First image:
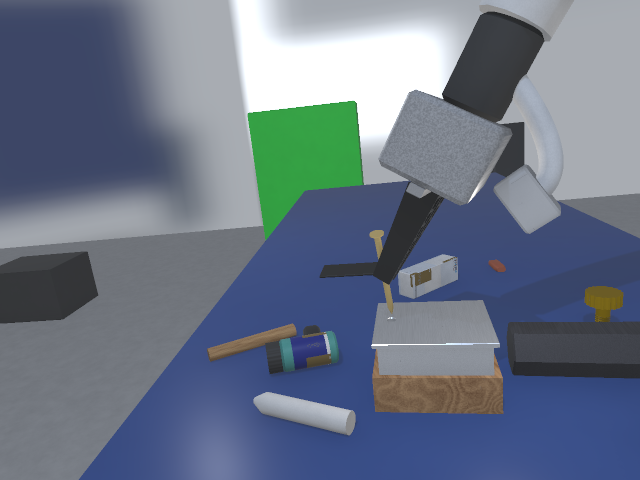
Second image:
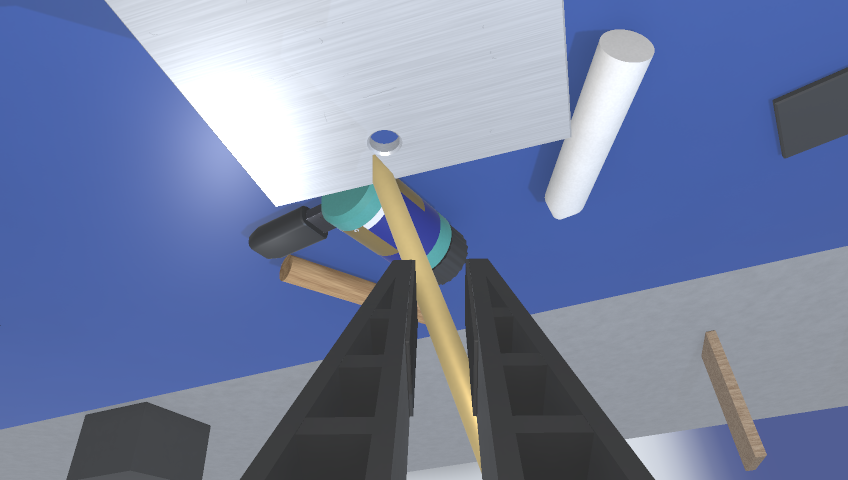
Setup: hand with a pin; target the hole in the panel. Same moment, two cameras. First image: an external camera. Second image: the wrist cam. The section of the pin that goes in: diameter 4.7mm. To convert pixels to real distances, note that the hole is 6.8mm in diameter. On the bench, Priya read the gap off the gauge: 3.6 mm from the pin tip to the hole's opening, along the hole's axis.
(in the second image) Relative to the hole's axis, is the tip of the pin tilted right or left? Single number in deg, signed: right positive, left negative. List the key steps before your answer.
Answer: Tip at [373, 155]
50 mm back along its center line: [454, 362]
If it were straight, that would be at [377, 376]
The difference has a component of 77.8 px right
At about 6.0 px/mm, that's 77.8 / 6.0 = 13.0 mm
Its tail end leans asin(13.0 / 50) = 15° that way, so its tip points left
=> -15
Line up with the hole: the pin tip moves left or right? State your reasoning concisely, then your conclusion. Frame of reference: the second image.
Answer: Tip at [373, 155], hole at [384, 143]
Gap along the axis ≈ 3.6 mm
Pushed straight in, it lands at [373, 143]
Its miss has a component of 10.9 px left
Scale that way ≈ 4.51 px/mm
Offset = 10.9 / 4.51 = 2.4 mm
=> Right
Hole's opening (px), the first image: [391, 319]
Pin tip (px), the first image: [391, 313]
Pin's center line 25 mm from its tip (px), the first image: [387, 288]
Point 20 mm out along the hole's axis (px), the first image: [389, 295]
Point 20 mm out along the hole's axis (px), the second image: [386, 214]
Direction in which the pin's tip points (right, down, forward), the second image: [-0.32, -0.78, 0.54]
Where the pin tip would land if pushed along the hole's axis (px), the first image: [392, 318]
